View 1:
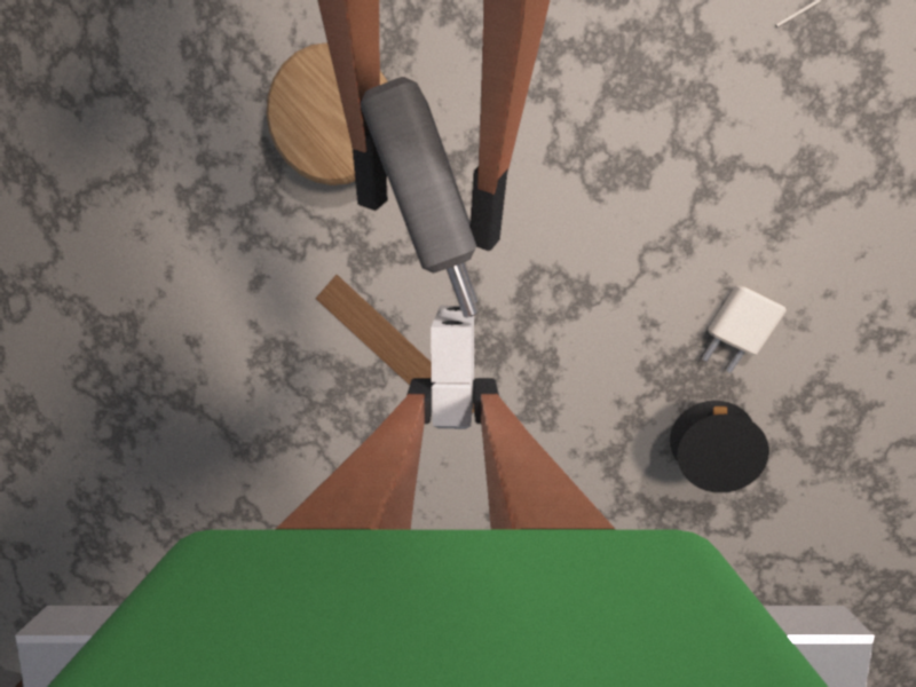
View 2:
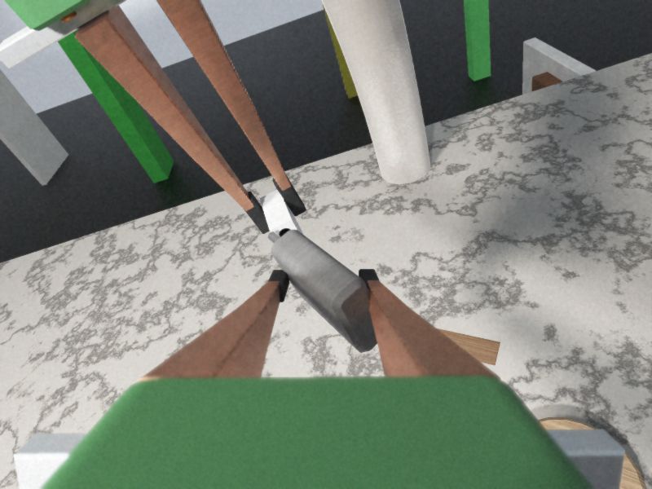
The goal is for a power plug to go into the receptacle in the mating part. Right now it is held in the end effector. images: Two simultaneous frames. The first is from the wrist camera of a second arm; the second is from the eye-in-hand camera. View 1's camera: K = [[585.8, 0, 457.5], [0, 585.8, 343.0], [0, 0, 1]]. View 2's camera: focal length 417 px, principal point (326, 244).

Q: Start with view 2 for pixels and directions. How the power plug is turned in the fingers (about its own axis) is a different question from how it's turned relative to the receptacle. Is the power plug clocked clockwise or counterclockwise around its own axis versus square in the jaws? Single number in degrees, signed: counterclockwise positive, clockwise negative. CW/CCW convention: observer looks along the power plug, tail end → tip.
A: 24.2

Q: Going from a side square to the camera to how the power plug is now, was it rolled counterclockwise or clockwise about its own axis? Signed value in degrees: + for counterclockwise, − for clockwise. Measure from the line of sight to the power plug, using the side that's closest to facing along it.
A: -12.3

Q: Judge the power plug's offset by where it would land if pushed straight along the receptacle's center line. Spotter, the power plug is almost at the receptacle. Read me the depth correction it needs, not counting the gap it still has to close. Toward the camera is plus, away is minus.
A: -4.1 mm
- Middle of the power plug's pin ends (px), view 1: (472, 309)
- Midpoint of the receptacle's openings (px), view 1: (454, 315)
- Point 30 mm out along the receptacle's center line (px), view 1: (453, 214)
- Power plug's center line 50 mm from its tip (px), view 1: (410, 141)
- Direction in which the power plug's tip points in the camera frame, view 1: [0.34, 0.92, 0.20]
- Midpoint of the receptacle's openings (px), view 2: (293, 247)
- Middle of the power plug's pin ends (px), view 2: (280, 248)
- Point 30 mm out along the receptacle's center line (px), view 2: (308, 288)
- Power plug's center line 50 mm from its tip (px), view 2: (344, 303)
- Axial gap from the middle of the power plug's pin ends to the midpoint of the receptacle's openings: 2.9 mm
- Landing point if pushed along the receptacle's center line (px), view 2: (279, 245)
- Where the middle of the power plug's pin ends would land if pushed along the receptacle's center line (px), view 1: (472, 319)

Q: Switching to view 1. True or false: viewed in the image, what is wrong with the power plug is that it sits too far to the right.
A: True
